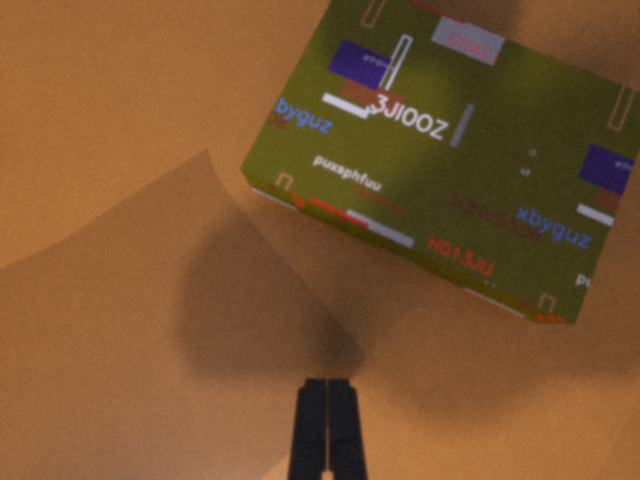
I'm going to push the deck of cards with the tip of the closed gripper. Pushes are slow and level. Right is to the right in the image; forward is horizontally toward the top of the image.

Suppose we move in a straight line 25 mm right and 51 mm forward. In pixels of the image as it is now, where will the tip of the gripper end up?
(418, 197)

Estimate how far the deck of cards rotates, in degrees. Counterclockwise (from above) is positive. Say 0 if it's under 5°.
0
